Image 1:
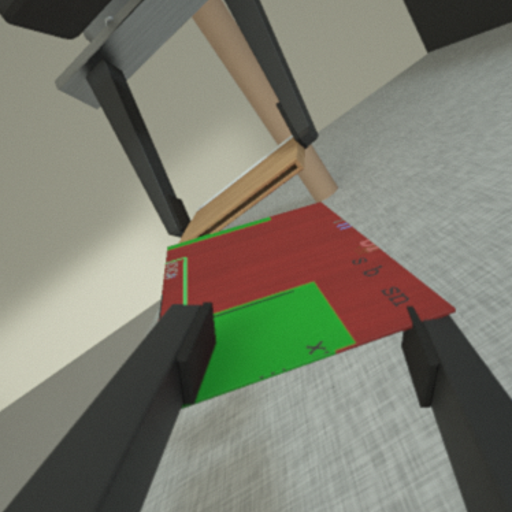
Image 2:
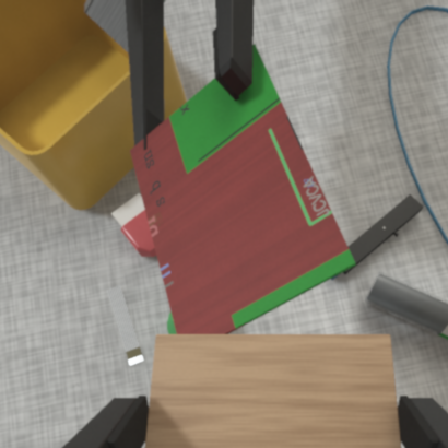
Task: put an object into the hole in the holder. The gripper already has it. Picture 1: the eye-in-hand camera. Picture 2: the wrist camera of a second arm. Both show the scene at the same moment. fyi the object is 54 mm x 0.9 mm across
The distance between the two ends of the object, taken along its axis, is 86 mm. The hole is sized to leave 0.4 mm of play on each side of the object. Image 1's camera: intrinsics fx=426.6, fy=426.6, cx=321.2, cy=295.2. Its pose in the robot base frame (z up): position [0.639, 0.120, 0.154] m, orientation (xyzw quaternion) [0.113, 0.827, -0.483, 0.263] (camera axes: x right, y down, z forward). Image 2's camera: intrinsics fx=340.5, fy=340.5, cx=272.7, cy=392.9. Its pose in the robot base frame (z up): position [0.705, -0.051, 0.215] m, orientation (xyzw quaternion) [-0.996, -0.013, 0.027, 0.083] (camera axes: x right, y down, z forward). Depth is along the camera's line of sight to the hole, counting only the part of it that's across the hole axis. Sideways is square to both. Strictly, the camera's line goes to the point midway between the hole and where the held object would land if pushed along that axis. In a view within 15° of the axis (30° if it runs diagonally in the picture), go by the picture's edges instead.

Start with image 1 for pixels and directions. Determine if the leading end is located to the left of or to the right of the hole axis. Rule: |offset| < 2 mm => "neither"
Right
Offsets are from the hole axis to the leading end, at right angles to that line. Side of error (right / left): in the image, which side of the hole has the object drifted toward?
Right
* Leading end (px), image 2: [261, 315]
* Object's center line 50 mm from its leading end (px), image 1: [272, 279]
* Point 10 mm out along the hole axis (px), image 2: [273, 301]
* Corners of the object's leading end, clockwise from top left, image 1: [171, 245], [317, 202], [317, 204], [172, 247]
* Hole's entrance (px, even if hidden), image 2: [273, 337]
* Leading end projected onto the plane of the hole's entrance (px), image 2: [261, 343]
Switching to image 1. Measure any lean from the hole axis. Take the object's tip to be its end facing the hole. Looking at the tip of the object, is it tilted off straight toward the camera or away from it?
Away
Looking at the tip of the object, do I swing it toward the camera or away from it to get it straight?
Toward
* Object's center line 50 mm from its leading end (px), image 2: [214, 179]
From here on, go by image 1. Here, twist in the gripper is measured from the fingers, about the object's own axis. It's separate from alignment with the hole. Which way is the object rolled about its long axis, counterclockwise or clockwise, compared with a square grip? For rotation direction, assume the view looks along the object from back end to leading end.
Counterclockwise
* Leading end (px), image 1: [246, 224]
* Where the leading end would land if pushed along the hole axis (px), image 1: [249, 214]
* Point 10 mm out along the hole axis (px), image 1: [231, 223]
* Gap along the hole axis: 8.1 mm
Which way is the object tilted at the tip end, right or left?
Left
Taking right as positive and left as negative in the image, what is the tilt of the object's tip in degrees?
-11°
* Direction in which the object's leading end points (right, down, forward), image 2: [0.30, 0.91, -0.28]
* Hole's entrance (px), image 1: [235, 211]
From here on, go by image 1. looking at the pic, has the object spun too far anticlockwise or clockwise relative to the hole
clockwise
